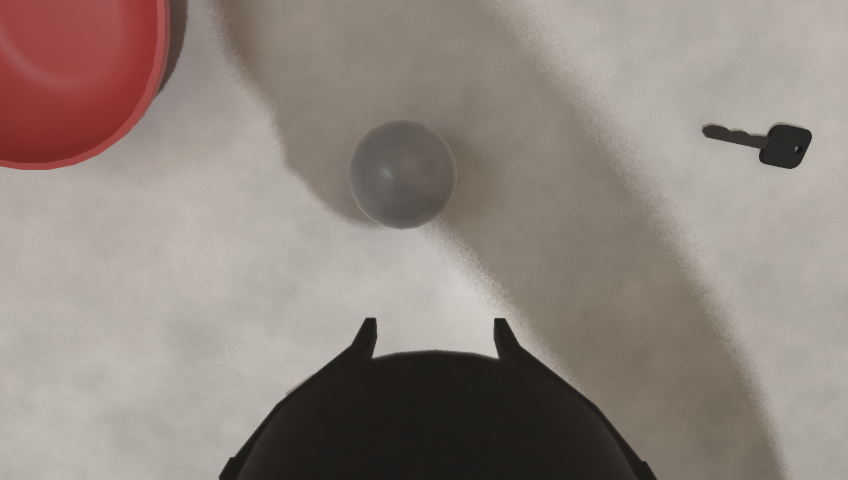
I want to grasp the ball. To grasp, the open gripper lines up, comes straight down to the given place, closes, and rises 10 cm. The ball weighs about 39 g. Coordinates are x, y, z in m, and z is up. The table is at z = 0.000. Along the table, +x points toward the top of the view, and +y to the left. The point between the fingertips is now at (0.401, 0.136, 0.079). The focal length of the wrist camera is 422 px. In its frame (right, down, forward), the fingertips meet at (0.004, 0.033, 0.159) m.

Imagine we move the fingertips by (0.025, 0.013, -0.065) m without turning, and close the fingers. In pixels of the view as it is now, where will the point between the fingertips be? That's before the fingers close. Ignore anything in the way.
(408, 220)

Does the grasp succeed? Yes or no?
No

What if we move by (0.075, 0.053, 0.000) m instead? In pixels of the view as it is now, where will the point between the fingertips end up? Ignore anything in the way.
(275, 121)

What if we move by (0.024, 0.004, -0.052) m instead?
(427, 230)
